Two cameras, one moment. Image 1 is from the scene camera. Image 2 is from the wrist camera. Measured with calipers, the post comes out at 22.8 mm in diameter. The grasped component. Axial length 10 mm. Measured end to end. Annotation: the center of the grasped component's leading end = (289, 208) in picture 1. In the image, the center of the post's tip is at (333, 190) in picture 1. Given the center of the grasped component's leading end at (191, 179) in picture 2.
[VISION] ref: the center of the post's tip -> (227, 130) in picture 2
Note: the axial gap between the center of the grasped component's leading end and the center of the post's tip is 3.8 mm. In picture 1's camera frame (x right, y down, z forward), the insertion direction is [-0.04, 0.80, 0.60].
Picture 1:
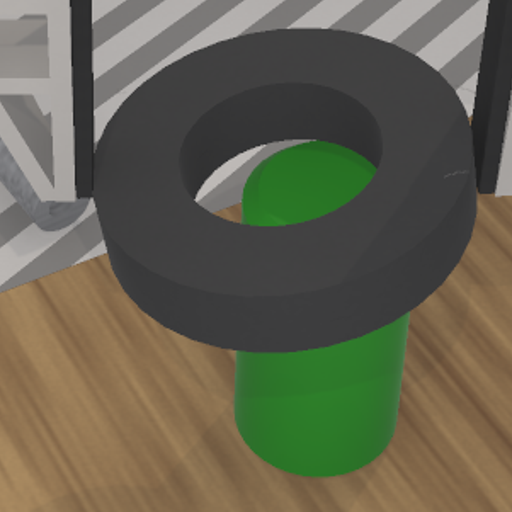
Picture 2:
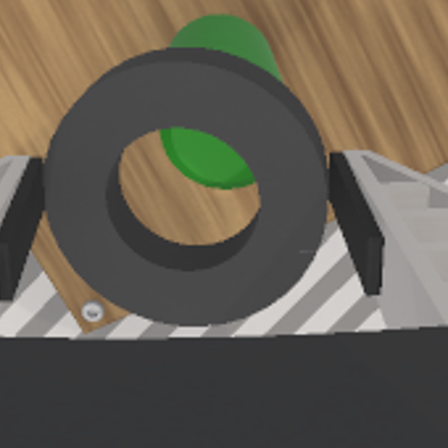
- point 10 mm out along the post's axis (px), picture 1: (337, 130)
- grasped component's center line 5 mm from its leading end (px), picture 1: (284, 179)
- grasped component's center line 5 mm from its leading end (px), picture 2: (186, 190)
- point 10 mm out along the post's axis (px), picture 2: (230, 150)
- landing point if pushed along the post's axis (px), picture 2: (191, 171)
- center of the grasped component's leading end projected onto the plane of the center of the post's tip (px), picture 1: (288, 231)

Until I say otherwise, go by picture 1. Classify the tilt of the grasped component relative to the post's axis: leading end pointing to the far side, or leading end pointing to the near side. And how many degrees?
far side, 2 deg

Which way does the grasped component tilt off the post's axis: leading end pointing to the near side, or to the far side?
far side

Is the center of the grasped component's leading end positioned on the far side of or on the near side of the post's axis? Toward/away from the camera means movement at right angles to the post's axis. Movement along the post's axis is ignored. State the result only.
near side

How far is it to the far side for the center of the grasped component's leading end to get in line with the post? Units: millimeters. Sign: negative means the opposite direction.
7.9

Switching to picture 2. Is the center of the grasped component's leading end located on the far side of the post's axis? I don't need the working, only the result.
yes

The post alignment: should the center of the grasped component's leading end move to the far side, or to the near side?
near side

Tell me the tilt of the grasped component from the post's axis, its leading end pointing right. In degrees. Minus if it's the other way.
9
